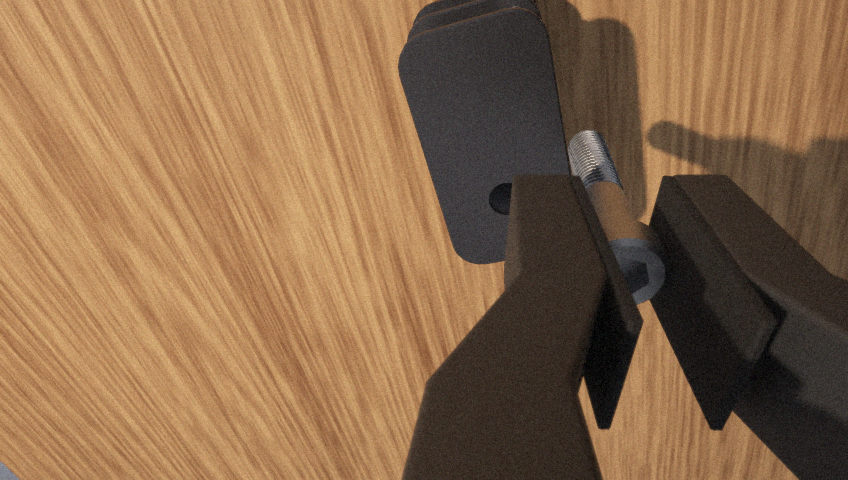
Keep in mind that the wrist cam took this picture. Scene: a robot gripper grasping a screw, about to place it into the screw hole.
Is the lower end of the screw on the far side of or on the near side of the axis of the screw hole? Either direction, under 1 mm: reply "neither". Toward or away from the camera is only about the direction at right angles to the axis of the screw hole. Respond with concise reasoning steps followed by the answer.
Leading end at (586, 146), screw hole at (507, 199)
Gap along the axis ≈ 0.3 mm
Pushed straight in, it lands at (586, 146)
Its miss has a component of 34.3 px to the near side
Scale that way ≈ 3.98 px/mm
Offset = 34.3 / 3.98 = 8.6 mm
Answer: Near side
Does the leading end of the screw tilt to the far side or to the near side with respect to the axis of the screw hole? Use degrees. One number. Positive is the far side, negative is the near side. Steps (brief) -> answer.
If it were straight, the screw would be seen about 27° from end-on
It's seen about 25° from end-on
Its tail end leans 27 - 25 = 2° to the near side, so its leading end points to the far side
Answer: 2
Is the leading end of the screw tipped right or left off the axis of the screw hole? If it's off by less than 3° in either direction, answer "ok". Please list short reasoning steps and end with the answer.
Leading end at (586, 146)
30 mm back along its center line: (607, 219)
If it were straight, that would be at (615, 222)
The difference has a component of 6.6 px left
At about 6.28 px/mm, that's 6.6 / 6.28 = 1.1 mm
Its tail end leans asin(1.1 / 30) = 2° that way, so its leading end points right
Answer: ok
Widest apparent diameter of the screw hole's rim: 38 px
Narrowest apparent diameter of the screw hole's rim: 32 px
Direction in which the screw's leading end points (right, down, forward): [0.13, -0.55, 0.83]
